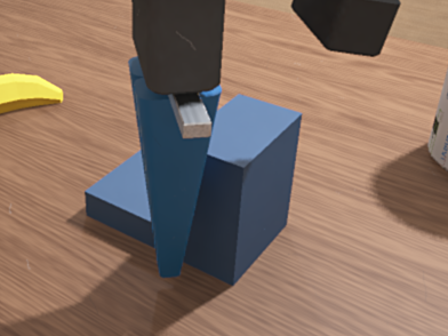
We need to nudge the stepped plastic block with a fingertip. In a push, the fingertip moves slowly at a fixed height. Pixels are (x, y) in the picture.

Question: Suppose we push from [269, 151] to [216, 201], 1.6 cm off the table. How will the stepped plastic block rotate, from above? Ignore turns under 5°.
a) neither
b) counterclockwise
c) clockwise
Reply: a
